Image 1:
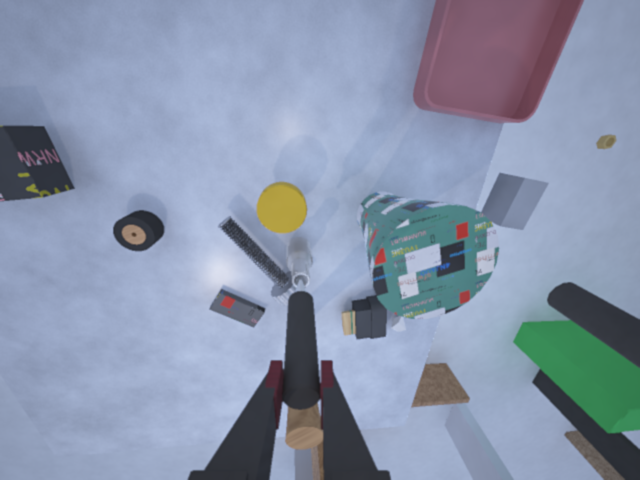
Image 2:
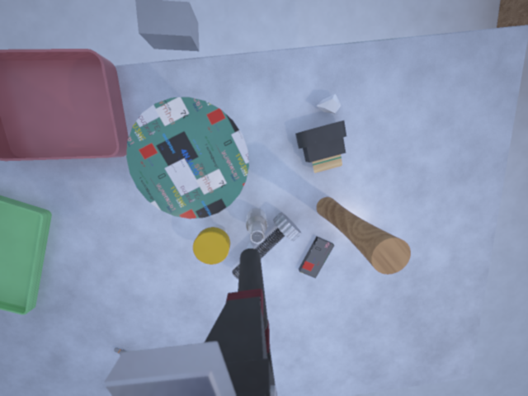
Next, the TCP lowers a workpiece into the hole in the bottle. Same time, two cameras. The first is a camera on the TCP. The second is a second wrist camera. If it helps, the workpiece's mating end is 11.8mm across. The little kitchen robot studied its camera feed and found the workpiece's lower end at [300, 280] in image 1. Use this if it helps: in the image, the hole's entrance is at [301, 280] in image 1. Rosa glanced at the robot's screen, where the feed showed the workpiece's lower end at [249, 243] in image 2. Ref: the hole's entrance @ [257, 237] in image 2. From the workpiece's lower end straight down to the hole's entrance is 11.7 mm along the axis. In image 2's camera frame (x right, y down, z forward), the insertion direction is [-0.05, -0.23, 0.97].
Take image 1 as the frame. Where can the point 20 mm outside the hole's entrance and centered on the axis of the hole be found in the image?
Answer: [302, 294]

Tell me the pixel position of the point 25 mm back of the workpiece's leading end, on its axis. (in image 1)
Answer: [300, 300]

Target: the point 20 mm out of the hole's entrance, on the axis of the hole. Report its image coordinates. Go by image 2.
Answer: [257, 245]

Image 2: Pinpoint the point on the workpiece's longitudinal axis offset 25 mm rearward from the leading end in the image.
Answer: [250, 257]

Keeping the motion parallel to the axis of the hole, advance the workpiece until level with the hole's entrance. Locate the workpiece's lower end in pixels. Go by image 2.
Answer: [250, 238]

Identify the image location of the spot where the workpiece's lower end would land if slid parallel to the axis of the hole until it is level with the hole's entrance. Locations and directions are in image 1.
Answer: [300, 272]

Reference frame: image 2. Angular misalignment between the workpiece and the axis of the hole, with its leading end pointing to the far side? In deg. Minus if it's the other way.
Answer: -2

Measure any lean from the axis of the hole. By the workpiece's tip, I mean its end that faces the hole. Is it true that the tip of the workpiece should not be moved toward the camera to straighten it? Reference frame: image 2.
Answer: Yes

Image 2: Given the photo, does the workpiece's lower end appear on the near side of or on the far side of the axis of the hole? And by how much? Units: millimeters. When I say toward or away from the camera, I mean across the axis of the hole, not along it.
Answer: 1.9 mm to the far side

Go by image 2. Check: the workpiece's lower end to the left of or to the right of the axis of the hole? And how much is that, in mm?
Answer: 7.6 mm left

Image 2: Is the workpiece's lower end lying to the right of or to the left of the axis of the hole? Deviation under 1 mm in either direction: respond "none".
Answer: left
